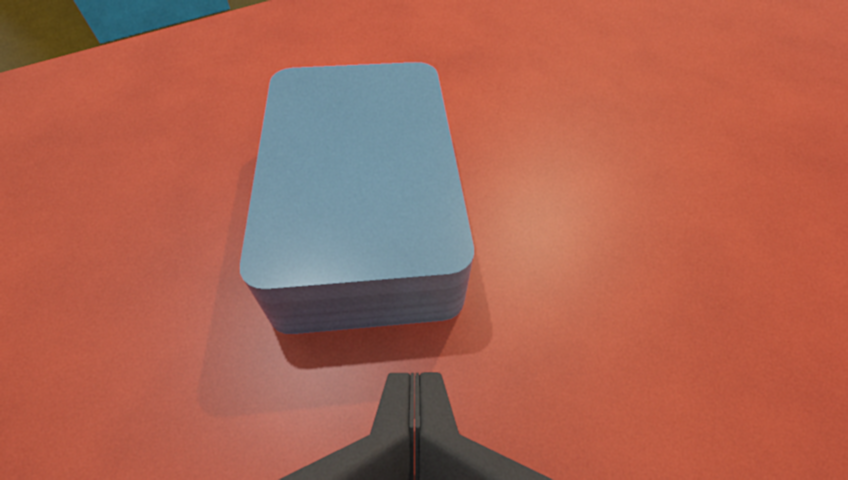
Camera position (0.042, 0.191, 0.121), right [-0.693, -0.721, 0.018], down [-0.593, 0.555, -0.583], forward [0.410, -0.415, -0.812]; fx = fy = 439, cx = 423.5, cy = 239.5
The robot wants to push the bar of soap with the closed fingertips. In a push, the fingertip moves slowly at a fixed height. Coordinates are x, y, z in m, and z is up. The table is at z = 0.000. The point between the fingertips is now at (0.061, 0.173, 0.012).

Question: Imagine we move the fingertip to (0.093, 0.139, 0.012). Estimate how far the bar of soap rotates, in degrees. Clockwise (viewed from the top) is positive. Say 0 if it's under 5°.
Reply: -10

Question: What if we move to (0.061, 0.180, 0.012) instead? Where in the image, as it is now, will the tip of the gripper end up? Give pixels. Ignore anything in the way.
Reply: (391, 442)

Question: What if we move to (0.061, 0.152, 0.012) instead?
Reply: (474, 359)
